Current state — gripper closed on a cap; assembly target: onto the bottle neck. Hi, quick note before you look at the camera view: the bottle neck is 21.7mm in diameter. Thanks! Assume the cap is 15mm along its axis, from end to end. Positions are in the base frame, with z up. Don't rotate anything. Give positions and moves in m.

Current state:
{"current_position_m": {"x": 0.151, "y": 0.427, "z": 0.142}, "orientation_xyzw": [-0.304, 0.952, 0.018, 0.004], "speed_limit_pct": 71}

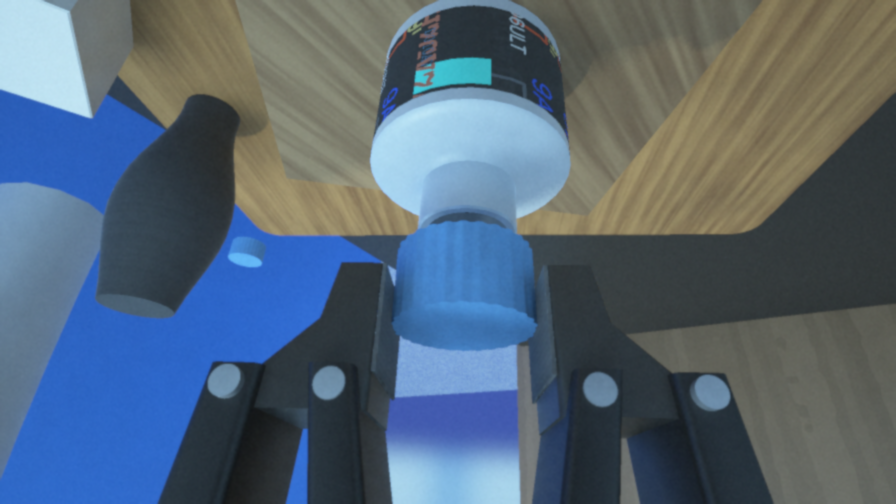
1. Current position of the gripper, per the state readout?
{"x": 0.151, "y": 0.427, "z": 0.142}
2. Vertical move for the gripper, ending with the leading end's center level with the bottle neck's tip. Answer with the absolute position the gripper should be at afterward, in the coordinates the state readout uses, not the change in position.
{"x": 0.151, "y": 0.427, "z": 0.134}
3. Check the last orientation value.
[-0.304, 0.952, 0.018, 0.004]
